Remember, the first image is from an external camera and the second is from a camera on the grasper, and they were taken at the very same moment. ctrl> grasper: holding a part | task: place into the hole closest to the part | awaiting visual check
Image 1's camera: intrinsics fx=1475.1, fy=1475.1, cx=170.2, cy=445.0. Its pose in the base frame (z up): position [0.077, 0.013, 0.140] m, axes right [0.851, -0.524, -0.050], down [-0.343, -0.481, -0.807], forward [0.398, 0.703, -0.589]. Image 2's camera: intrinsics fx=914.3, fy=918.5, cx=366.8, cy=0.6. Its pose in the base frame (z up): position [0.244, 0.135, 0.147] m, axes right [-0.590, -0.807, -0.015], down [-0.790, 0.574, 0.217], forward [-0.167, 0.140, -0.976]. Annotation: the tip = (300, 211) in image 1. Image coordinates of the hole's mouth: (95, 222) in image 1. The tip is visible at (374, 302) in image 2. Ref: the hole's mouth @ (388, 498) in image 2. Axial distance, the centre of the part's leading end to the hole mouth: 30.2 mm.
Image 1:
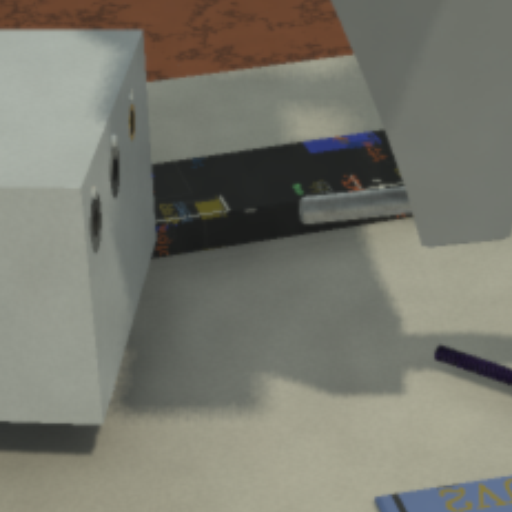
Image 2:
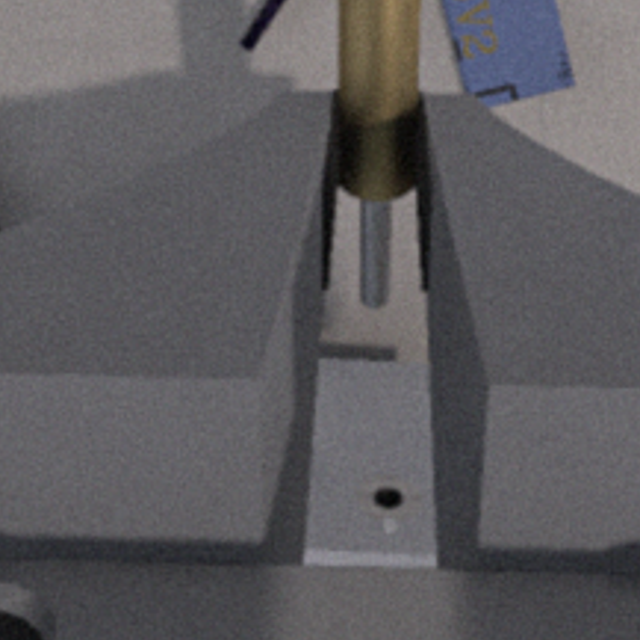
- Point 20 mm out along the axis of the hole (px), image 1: (229, 224)
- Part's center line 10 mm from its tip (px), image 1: (367, 203)
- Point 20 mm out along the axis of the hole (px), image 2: (396, 370)
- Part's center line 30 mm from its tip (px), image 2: (378, 92)
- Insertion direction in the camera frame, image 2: [-0.05, 0.97, 0.22]
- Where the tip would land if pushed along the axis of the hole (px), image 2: (363, 500)
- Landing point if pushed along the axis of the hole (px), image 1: (99, 207)
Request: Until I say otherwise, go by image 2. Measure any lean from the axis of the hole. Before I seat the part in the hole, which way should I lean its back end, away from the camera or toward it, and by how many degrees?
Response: Away from the camera, by 7 degrees.
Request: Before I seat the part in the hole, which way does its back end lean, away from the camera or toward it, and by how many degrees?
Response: Toward the camera, by 7 degrees.
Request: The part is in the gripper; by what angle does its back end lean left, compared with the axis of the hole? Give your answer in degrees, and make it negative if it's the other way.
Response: 2
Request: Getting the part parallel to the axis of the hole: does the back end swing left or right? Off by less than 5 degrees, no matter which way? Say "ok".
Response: ok
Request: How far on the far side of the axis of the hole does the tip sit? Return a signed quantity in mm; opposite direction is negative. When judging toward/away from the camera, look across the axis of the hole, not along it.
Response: -0.8
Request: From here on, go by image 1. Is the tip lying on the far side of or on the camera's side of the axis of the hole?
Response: Far side
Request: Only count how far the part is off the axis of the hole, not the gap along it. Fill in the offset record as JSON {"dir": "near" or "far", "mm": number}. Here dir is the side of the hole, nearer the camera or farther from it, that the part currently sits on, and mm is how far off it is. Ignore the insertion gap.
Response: {"dir": "far", "mm": 2.7}
